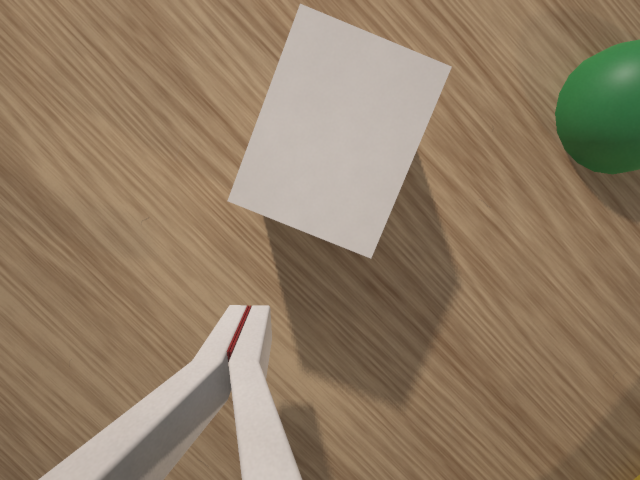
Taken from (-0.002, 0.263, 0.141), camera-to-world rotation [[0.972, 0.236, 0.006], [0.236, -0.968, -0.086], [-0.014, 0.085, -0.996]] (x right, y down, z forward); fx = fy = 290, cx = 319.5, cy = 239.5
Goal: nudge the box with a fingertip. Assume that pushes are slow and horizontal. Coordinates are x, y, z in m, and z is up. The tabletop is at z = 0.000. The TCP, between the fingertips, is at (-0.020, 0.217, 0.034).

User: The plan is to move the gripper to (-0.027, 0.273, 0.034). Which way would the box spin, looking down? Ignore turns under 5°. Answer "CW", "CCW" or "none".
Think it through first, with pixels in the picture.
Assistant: The push goes from (250, 322) to (264, 172).
In the picture, it goes mostly up.
The center of mass is at (334, 152). Projected to the push's height, it's at (335, 146).
The push's line passes left of the center of mass.
Pushing up, left of the center of mass, turns it clockwise.
Answer: CW
